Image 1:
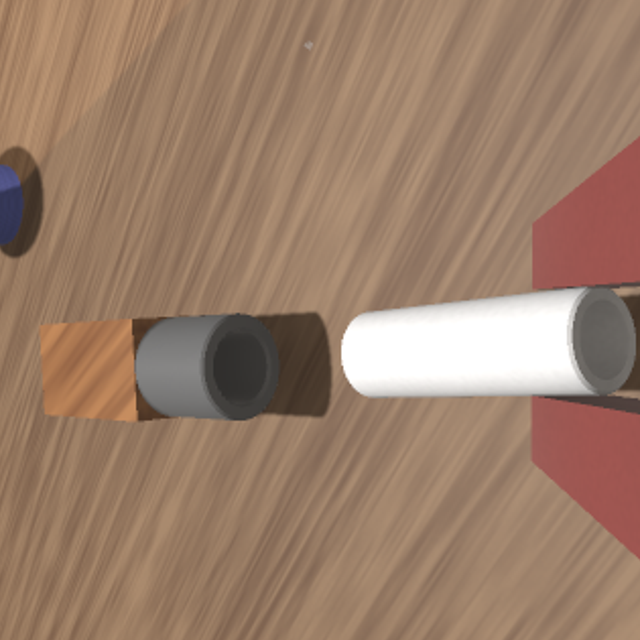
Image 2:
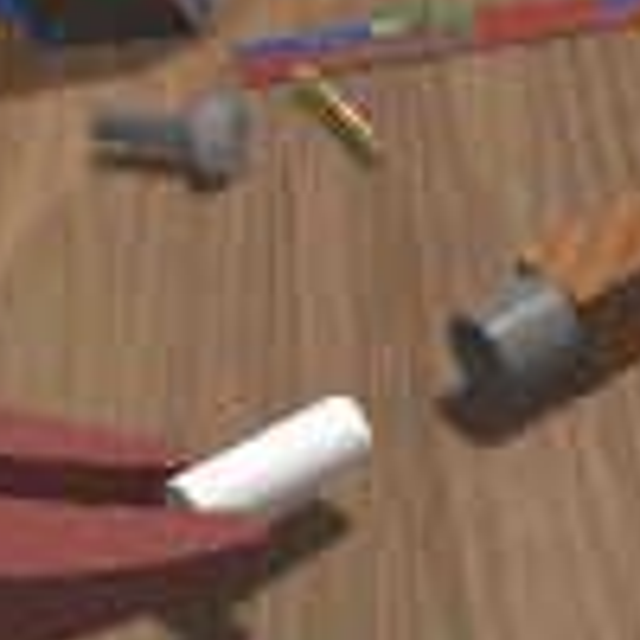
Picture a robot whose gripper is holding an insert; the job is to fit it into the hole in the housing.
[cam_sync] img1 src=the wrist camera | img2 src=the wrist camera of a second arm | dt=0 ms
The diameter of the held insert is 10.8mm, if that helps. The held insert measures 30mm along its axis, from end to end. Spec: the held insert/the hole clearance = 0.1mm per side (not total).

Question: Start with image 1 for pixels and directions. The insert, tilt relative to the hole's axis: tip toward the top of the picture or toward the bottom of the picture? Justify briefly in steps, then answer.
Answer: Tip at (373, 354)
30 mm back along its center line: (603, 339)
If it were straight, that would be at (620, 351)
The difference has a component of 11.9 px toward the top of the picture
At about 10.19 px/mm, that's 11.9 / 10.19 = 1.2 mm
Its back end leans asin(1.2 / 30) = 2° that way, so its tip points toward the bottom of the picture
=> Down

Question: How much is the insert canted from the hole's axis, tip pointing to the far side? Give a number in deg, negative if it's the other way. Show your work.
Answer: If it were straight, the insert would be seen about 51° from end-on
It's seen about 46° from end-on
Its back end leans 51 - 46 = 5° to the near side, so its tip points to the far side
=> 5

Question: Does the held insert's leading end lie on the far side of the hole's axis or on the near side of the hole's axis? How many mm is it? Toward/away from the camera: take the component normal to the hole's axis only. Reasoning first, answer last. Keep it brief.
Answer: Image 1: tip at (373, 354), hole at (242, 367)
Image 2: tip at (350, 427), hole at (478, 359)
Let g be the gap along the axis, d the offset away from image 1's camera, and s the offset downward in image 1
s ≈ -1.6 mm
In image 1 it looks 16.1 mm out along the axis: 0.69 g + 0.72 d + 0.01 s = 16.1
In image 2 it looks -0.8 mm across the axis (down is positive): 0.63 d - 0.77 s = -0.8
Solving: g = 26.7 mm, d = -3.2 mm
=> Near side, 3.2 mm
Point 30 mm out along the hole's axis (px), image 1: (412, 367)
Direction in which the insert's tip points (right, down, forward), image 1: [-0.48, 0.05, 0.88]
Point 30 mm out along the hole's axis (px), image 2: (328, 445)
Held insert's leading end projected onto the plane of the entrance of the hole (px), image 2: (484, 349)
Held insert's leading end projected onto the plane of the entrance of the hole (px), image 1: (226, 356)
